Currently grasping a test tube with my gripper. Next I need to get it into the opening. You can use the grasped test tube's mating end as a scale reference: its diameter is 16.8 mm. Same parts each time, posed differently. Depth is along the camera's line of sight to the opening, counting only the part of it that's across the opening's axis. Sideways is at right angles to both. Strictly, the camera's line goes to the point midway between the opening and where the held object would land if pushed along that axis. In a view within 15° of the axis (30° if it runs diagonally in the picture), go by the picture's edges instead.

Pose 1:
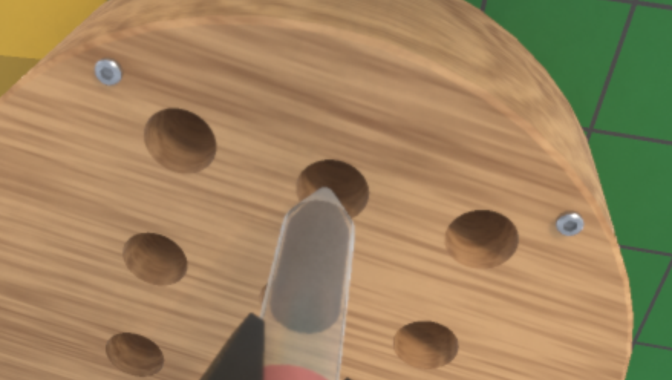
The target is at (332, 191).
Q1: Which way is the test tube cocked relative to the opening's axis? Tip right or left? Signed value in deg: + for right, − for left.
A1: -2

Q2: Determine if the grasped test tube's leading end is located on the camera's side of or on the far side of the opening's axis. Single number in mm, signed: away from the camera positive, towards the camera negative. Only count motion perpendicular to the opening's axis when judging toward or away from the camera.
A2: -1
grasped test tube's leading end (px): (324, 194)
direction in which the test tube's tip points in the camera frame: [0.09, -0.56, 0.82]

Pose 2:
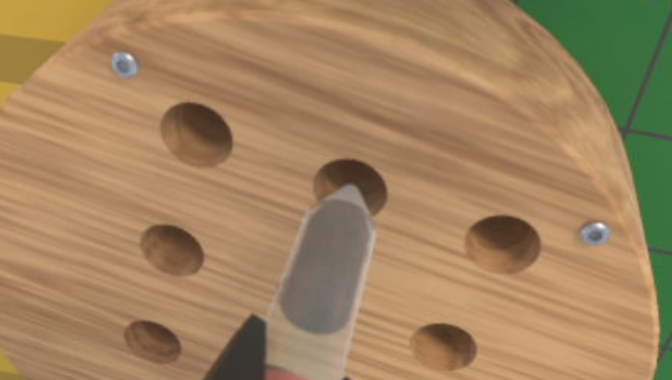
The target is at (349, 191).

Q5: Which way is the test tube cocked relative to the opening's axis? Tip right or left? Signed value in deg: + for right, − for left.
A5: 0
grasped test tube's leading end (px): (350, 191)
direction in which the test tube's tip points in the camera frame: [0.20, -0.58, 0.79]

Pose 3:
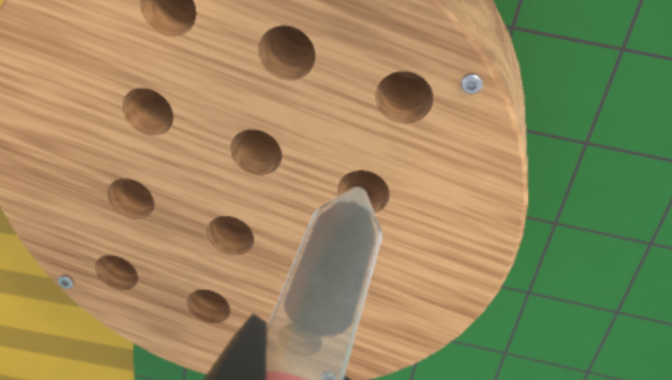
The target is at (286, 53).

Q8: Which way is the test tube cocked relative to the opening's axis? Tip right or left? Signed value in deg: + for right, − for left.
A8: +2
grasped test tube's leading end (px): (358, 194)
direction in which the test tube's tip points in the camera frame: [0.22, -0.58, 0.78]

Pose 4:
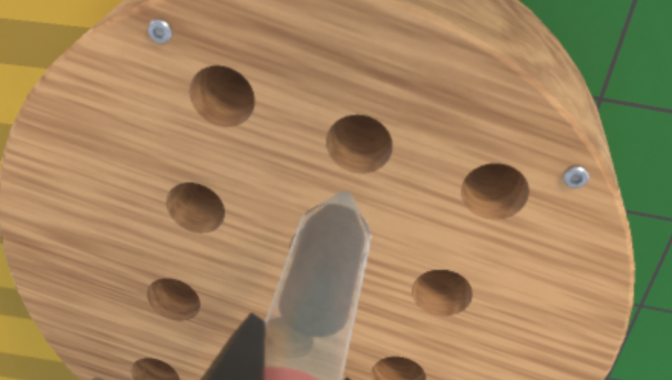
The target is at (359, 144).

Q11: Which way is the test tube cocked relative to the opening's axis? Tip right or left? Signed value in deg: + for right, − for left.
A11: 0

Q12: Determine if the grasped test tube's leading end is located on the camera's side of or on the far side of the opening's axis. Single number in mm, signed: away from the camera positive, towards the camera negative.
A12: 0
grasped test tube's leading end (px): (344, 198)
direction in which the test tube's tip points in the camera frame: [0.17, -0.55, 0.82]

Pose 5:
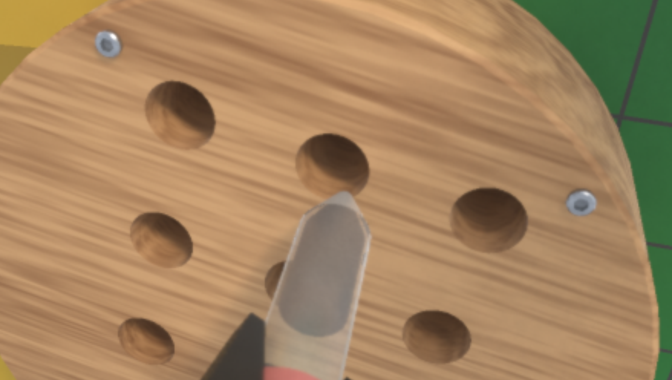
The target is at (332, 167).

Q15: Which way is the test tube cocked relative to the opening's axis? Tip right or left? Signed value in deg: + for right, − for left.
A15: -4

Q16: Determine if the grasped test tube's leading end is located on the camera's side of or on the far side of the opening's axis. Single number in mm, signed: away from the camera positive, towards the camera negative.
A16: +6
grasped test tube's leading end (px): (344, 198)
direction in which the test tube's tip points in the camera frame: [0.17, -0.55, 0.82]

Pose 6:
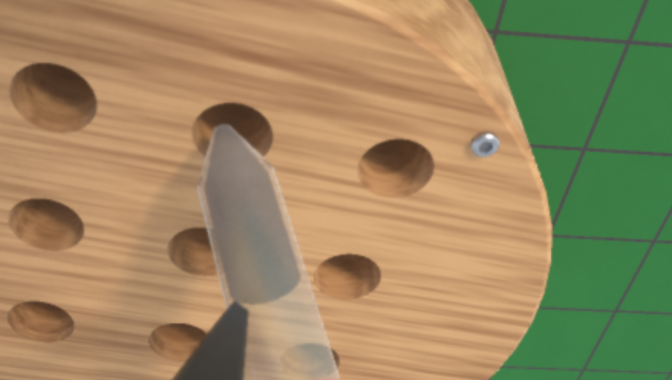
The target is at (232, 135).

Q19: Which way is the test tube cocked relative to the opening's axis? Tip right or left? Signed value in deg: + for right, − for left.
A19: -16

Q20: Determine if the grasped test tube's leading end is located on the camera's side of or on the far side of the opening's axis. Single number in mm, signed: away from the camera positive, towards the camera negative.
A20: -2
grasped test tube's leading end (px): (222, 130)
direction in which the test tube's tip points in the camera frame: [-0.28, -0.78, 0.56]

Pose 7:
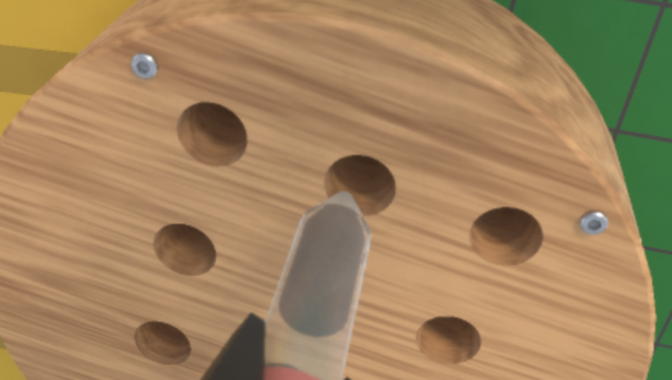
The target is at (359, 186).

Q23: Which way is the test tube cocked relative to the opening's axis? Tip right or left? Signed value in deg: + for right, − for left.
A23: 0

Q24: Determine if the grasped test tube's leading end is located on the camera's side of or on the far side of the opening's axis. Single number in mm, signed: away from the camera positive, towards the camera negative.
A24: -1
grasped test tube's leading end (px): (344, 198)
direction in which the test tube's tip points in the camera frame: [0.17, -0.55, 0.82]

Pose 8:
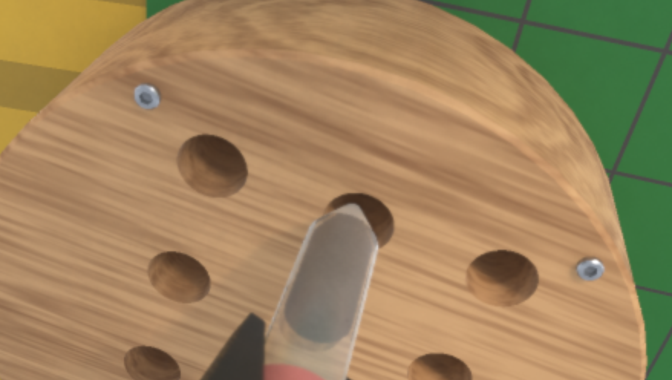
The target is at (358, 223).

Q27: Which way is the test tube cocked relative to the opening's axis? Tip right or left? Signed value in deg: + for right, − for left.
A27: +2

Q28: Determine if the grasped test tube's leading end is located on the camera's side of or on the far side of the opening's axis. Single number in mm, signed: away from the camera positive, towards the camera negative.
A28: -5
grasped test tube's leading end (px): (352, 210)
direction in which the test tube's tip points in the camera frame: [0.19, -0.51, 0.84]
